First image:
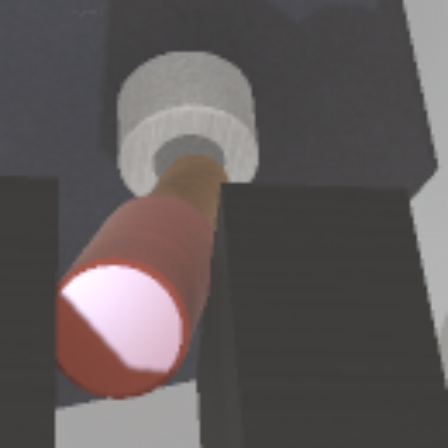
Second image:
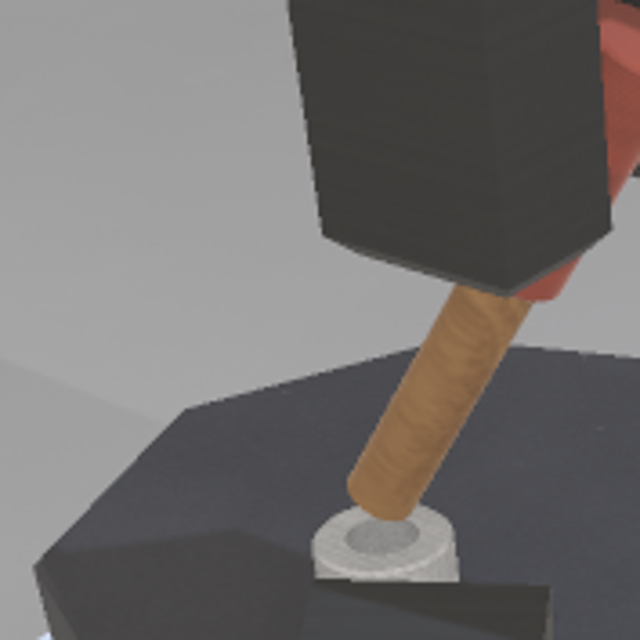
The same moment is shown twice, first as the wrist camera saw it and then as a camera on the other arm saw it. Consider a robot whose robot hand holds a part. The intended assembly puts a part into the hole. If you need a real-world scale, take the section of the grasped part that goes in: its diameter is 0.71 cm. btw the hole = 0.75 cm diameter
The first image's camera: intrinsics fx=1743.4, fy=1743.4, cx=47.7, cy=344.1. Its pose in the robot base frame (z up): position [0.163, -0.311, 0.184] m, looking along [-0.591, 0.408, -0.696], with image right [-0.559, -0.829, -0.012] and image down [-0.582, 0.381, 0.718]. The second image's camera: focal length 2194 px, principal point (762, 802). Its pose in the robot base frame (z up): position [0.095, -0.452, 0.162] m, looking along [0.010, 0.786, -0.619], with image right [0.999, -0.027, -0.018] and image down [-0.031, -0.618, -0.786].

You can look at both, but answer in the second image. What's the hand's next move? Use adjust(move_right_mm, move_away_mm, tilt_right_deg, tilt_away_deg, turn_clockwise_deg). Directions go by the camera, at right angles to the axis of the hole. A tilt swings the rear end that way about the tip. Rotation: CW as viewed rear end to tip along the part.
adjust(-0.4, 0.9, -28, 15, 0)
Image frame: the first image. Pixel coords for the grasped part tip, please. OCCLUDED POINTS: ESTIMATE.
(195, 189)
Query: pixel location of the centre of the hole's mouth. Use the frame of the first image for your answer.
(188, 163)
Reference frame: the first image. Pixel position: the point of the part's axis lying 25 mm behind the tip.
(166, 239)
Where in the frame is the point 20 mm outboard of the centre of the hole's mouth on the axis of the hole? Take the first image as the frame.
(198, 298)
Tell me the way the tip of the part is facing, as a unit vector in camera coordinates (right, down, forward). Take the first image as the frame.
[0.18, -0.26, 0.95]
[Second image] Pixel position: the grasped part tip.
(380, 495)
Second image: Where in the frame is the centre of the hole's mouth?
(382, 535)
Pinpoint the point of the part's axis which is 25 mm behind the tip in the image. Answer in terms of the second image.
(484, 312)
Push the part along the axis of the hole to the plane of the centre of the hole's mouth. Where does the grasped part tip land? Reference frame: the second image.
(386, 539)
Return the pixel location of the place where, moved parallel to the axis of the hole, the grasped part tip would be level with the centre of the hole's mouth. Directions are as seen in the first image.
(192, 156)
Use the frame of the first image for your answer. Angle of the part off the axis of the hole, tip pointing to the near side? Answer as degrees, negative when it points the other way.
-31
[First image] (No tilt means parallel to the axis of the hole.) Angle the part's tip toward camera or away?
toward
